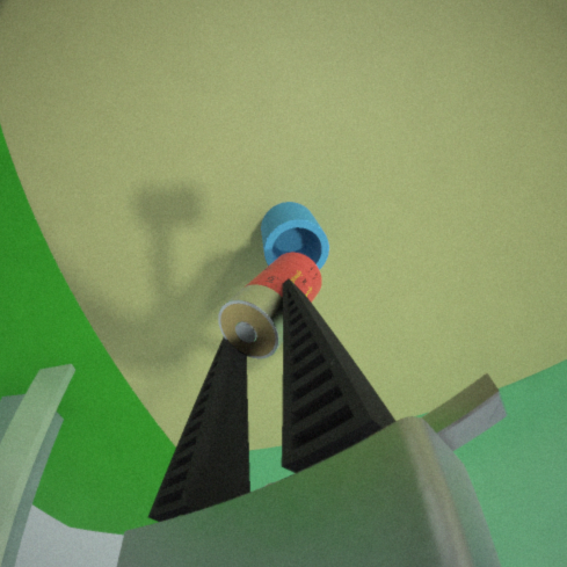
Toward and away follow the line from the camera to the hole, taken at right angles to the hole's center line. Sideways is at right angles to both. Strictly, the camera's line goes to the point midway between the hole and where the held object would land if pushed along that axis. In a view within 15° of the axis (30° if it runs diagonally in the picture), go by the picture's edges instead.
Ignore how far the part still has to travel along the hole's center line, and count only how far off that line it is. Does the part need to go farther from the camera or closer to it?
Closer to the camera, by 1.7 mm.
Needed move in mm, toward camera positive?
1.7 mm
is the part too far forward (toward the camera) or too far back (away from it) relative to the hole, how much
too far back, 1.7 mm
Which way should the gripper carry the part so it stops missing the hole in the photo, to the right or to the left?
It should carry it to the right.
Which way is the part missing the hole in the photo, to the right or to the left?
It's missing it to the left.
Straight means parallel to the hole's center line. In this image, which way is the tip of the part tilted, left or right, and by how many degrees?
Right, 29 degrees
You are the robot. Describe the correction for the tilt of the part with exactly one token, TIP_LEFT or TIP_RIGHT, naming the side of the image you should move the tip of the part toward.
TIP_LEFT
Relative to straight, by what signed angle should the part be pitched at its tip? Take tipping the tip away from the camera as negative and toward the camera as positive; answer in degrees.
+11°
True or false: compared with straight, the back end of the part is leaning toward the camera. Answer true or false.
true
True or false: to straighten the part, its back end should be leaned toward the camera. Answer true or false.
false
